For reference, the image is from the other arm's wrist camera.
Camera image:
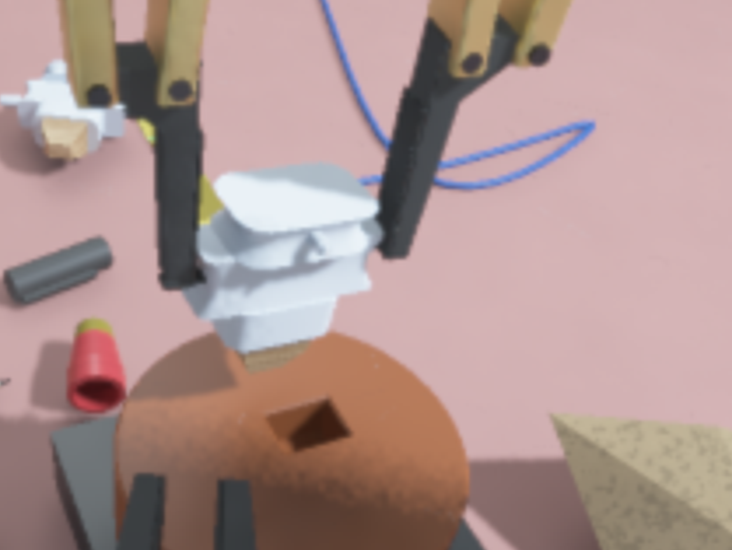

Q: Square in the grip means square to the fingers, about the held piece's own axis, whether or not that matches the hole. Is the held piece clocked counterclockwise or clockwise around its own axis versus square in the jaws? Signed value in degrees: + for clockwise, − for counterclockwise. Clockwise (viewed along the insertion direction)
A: -9
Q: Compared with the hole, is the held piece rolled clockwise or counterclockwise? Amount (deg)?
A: Counterclockwise, 2°
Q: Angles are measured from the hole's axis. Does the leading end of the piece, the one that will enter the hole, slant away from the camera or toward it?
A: toward
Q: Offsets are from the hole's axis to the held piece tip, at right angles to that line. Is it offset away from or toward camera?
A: Away
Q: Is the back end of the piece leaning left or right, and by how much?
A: Right, 3°
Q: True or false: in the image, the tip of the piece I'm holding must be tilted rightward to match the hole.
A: True
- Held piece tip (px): (259, 361)
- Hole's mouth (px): (307, 424)
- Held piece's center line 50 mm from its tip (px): (295, 199)
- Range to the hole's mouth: 24.9 cm
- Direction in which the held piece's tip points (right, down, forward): [-0.12, 0.72, 0.69]
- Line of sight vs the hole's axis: 40°
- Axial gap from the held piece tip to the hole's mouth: 10.6 mm
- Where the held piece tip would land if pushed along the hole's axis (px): (255, 388)
